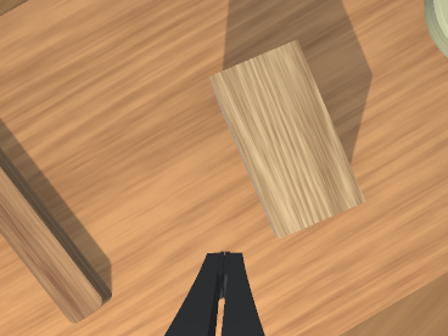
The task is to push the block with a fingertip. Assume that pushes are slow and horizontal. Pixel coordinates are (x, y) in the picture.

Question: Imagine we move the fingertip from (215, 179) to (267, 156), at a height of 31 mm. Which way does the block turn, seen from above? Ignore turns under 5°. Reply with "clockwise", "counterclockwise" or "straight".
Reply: straight
